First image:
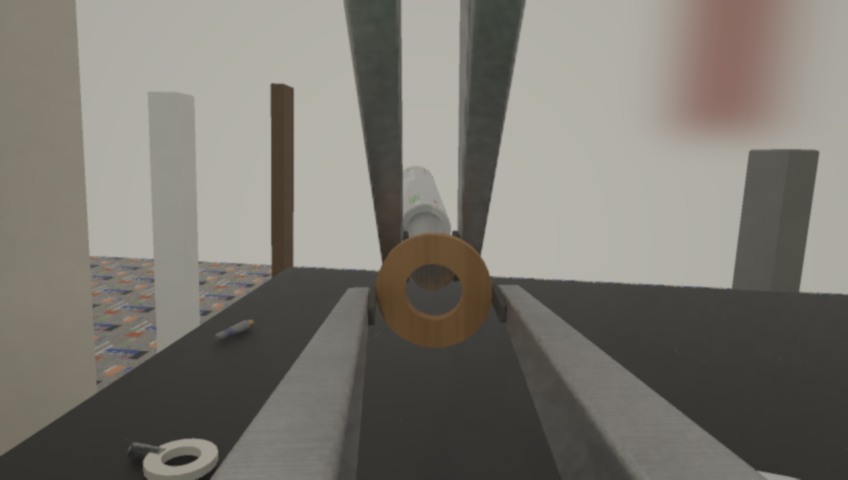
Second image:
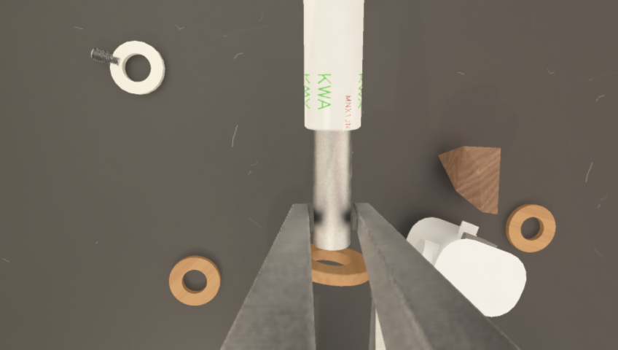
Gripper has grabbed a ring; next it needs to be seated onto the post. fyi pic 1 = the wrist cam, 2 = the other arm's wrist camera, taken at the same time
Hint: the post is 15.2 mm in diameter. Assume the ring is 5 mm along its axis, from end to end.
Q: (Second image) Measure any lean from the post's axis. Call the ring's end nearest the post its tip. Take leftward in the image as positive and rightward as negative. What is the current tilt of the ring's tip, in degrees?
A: -7°
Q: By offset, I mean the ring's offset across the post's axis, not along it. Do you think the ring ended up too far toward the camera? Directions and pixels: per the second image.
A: No
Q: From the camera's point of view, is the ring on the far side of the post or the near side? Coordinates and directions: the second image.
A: The far side
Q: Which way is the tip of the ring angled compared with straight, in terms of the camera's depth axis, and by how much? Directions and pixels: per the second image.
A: Away from the camera, 6°
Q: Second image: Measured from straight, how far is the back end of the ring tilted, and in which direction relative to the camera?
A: 6°, toward the camera
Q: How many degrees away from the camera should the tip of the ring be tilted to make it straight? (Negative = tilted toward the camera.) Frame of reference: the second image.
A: -6°
